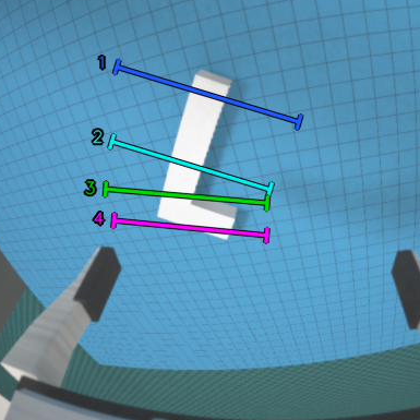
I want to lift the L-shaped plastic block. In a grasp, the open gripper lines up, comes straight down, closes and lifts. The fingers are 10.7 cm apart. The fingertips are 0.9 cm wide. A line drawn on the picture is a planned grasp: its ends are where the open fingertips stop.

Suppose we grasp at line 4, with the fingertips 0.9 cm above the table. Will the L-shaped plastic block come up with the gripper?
No.
